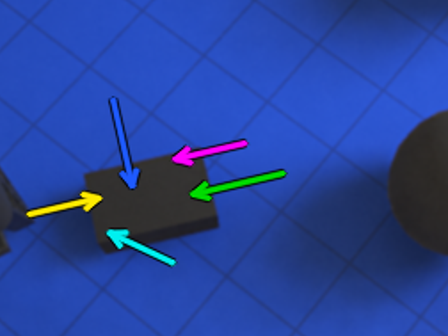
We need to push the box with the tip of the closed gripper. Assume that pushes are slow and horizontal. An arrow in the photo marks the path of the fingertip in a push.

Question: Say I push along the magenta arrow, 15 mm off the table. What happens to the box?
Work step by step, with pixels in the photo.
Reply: The push goes from (244, 143) to (175, 159).
In the photo, it goes mostly left.
The center of mass is at (152, 201). Projected to the push's height, it's at (151, 197).
The push's line passes above the center of mass.
Pushing left, above the center of mass, turns it counterclockwise.
Answer: It slides, and turns counterclockwise by about 15° (seen from above).
